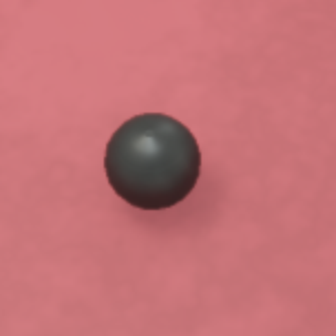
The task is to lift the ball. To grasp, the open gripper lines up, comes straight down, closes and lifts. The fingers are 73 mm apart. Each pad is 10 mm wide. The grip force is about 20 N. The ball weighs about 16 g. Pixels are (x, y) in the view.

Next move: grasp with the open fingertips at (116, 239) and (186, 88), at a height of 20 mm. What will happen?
It's held firmly, and lifts cleanly.
